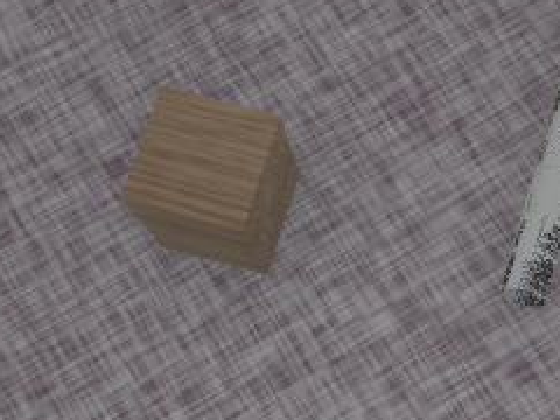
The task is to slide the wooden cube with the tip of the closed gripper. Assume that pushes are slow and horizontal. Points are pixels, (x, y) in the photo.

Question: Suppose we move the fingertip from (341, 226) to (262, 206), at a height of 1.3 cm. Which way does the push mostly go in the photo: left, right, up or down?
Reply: left

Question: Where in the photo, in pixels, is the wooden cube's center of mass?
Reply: (217, 185)

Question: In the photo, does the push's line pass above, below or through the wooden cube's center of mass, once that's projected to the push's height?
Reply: Through it

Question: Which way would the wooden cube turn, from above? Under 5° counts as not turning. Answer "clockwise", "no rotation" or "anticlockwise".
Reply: no rotation
